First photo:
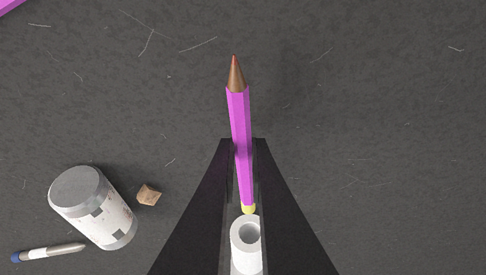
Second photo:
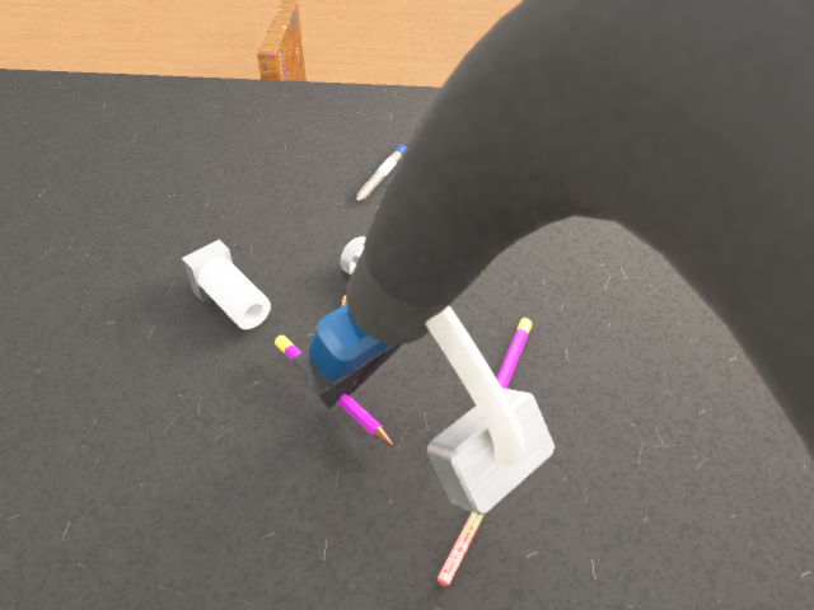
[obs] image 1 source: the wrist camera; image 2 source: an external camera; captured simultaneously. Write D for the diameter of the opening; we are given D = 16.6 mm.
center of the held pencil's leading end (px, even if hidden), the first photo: [248, 208]
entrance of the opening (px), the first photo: [249, 232]
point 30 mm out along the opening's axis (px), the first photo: [250, 215]
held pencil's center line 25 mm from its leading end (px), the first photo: [246, 190]
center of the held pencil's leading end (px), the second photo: [278, 339]
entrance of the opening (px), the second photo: [253, 313]
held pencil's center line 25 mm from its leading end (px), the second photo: [299, 358]
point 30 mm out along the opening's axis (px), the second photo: [275, 335]
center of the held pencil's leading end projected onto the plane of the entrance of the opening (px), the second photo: [255, 316]
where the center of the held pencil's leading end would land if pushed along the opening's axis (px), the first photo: [248, 227]
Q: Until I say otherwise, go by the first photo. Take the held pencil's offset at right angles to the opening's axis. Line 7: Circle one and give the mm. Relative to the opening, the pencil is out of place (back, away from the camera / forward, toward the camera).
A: Back, away from the camera, 4.2 mm
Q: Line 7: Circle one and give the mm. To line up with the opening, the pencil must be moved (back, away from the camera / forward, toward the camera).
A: Forward, toward the camera, 4.2 mm
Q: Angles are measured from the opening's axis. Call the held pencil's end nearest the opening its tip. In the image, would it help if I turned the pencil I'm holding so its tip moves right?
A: No
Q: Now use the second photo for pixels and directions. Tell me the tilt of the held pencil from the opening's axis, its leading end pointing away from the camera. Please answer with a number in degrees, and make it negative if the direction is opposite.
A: -1
